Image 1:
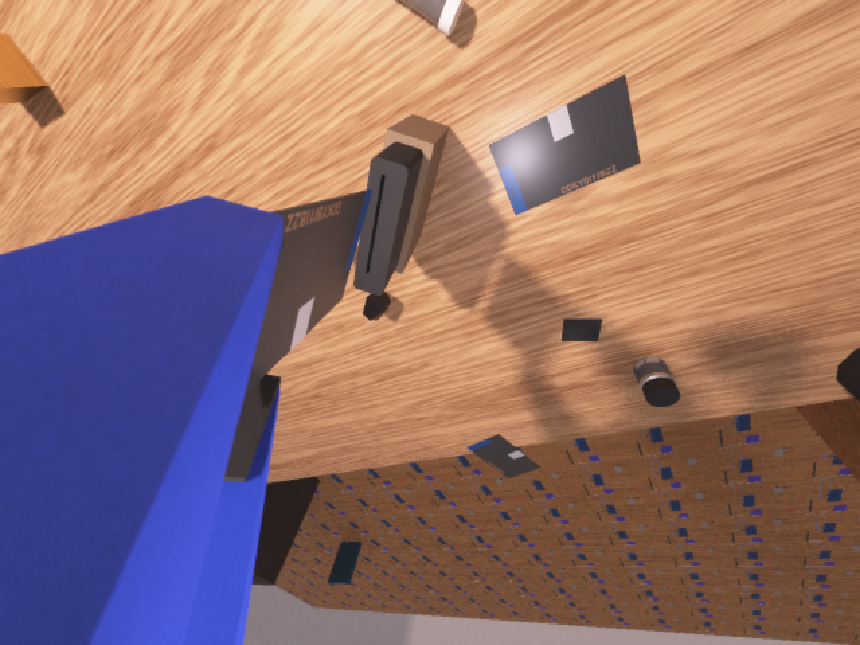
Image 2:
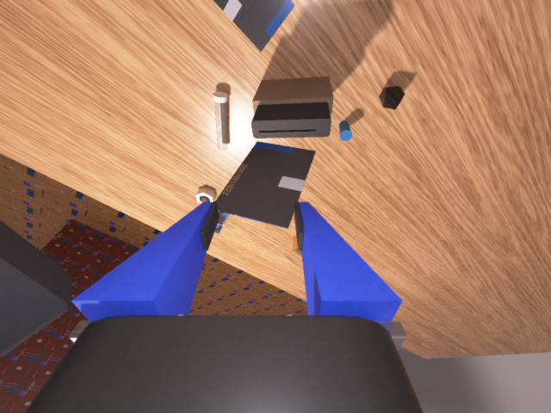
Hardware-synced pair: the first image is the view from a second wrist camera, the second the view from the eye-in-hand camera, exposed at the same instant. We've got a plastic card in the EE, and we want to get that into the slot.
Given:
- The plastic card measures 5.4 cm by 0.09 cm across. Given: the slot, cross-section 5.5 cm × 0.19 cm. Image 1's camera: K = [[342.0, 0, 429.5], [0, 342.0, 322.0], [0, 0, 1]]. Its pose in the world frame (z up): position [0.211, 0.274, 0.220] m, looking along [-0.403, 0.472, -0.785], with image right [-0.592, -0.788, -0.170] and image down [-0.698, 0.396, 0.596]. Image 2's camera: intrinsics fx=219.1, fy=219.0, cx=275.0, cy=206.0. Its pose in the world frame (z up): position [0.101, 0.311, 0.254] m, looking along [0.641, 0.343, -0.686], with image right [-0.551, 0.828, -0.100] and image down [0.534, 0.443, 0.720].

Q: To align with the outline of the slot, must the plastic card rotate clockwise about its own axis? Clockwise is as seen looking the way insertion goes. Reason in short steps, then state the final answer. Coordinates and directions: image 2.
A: Across its tip, its midline runs from (258, 141) to (314, 150)
Matched to the slot, that would run from (258, 143) to (314, 149)
So it's rolled about 4° clockwise
Answer: No
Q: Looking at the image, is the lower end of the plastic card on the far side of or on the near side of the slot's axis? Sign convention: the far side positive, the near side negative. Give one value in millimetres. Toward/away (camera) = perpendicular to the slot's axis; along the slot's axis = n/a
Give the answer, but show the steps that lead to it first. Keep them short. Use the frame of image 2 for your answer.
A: Image 2: tip at (285, 146), slot at (287, 131)
Image 1: tip at (355, 248), slot at (374, 228)
Let g be the gap along the axis, d the offset away from image 2's camera, and s the offset to the right in image 2
s ≈ 0.3 mm
In image 2 it looks 12.7 mm out along the axis: 0.46 g + 0.89 d = 12.7
In image 1 it looks -1.4 mm across the axis (right is positive): -0.96 d + 0.27 s = -1.4
Solving: g = 24.6 mm, d = 1.5 mm
Answer: 1.5
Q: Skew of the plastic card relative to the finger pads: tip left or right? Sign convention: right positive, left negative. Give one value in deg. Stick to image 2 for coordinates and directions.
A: 18
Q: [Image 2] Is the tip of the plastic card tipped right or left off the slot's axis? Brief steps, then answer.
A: Tip at (285, 146)
50 mm back along its center line: (266, 182)
If it were straight, that would be at (280, 182)
The difference has a component of 14.4 px left
At about 1.36 px/mm, that's 14.4 / 1.36 = 10.6 mm
Its back end leans asin(10.6 / 50) = 12° that way, so its tip points right
Answer: Right
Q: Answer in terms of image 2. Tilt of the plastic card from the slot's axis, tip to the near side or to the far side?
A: Near side
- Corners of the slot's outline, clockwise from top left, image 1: (381, 175), (385, 176), (368, 272), (365, 271)
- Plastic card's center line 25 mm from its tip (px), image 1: (335, 262)
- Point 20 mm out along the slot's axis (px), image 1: (361, 244)
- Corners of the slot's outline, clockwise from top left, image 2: (259, 130), (315, 129), (315, 131), (259, 132)
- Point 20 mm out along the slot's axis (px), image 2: (285, 141)
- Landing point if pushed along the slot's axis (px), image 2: (287, 132)
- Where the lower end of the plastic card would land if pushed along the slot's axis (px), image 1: (371, 227)
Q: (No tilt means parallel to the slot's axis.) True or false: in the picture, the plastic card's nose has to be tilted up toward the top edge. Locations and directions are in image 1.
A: True
